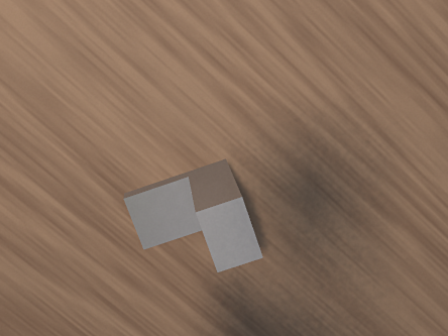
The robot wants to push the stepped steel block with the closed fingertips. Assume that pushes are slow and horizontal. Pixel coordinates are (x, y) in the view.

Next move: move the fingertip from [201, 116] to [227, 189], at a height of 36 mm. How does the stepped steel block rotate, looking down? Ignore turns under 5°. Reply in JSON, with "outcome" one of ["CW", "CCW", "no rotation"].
{"outcome": "CW"}
